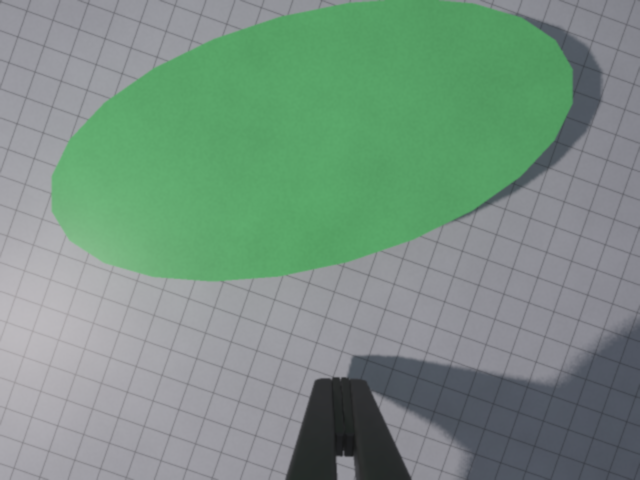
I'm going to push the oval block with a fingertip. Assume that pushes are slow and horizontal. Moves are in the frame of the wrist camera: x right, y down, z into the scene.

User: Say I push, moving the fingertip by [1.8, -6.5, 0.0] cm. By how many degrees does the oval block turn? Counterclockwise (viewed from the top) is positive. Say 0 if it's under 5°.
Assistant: 23

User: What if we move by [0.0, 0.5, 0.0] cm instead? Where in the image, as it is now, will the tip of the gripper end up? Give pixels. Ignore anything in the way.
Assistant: [339, 402]
